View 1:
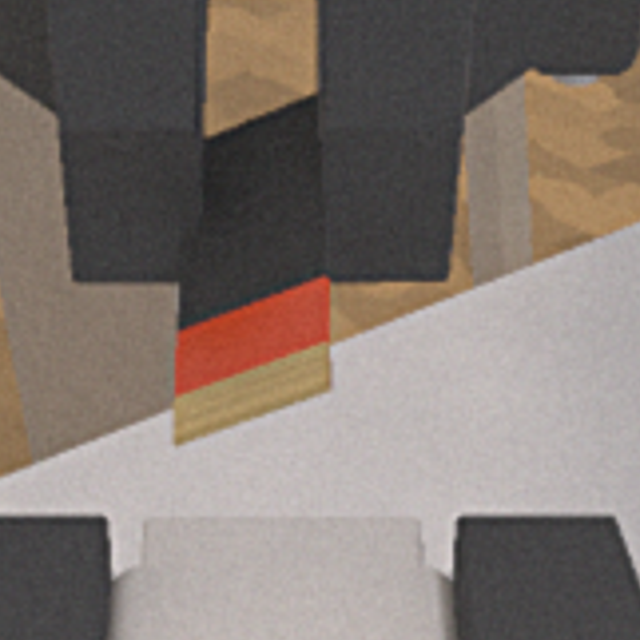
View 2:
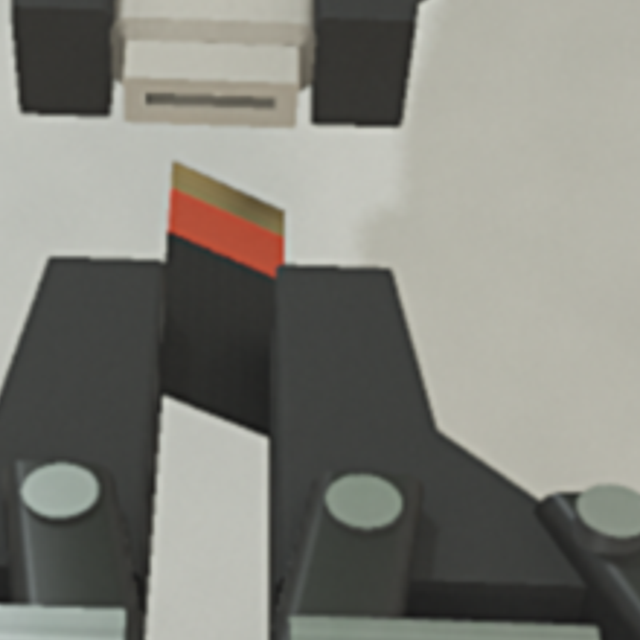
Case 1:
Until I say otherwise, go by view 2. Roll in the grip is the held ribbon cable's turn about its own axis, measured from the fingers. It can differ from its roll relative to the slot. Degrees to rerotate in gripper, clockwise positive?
-26°
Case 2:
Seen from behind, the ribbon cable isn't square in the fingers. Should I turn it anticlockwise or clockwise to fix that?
anticlockwise
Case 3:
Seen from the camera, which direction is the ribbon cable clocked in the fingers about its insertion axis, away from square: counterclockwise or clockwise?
clockwise
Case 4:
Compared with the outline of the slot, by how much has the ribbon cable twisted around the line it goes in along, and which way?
Clockwise, 26°.
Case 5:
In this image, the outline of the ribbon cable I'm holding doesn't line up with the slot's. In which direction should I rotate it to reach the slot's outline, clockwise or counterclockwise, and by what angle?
Counterclockwise, 26°.
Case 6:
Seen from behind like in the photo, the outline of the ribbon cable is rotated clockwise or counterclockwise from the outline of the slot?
clockwise
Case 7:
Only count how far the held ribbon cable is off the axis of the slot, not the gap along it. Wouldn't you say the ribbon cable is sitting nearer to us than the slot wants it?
Yes
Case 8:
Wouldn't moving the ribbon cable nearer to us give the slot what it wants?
No
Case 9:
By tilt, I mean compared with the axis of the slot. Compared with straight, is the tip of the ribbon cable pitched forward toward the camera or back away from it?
The tip is pitched back away from the camera.
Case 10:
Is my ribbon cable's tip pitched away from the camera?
Yes.
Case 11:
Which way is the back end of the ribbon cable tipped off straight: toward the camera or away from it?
The back end is tipped toward the camera.
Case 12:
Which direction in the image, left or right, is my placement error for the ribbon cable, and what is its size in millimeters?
Right, 1.9 mm
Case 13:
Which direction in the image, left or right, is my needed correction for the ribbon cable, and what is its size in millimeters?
Left, 1.9 mm
